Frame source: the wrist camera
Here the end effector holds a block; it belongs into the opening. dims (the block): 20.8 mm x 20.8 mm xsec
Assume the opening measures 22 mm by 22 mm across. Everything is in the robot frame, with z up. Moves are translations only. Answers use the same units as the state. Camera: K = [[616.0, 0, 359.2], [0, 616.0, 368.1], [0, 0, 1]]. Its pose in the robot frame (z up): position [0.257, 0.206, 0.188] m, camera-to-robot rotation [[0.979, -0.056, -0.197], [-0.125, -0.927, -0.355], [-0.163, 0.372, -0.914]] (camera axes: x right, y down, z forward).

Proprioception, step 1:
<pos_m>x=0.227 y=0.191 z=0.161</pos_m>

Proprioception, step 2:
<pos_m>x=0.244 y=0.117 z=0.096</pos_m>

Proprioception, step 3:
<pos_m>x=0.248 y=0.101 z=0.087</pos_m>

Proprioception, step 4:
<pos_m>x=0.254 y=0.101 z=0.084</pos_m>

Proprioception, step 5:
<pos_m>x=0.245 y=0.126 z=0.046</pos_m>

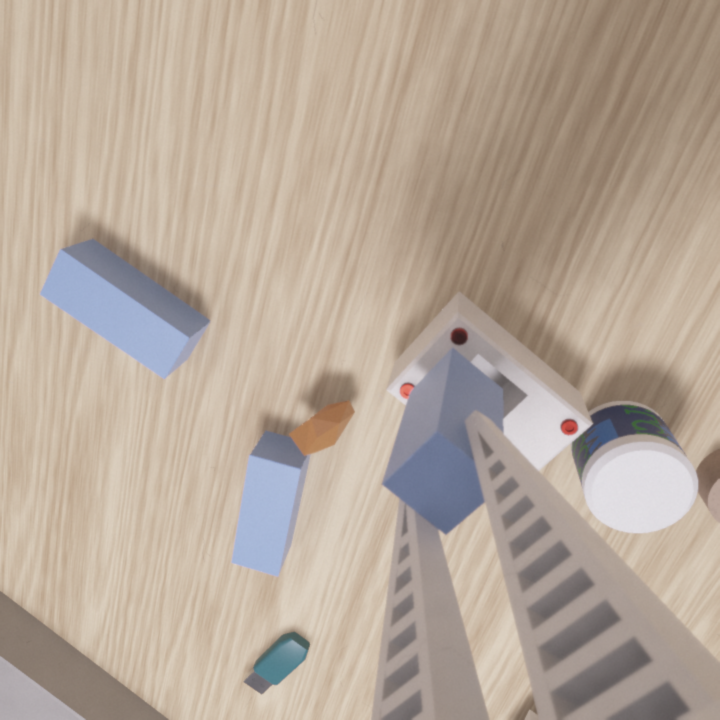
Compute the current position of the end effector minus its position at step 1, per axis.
x=0.018 y=-0.065 z=-0.115
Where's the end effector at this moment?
x=0.245 y=0.126 z=0.046
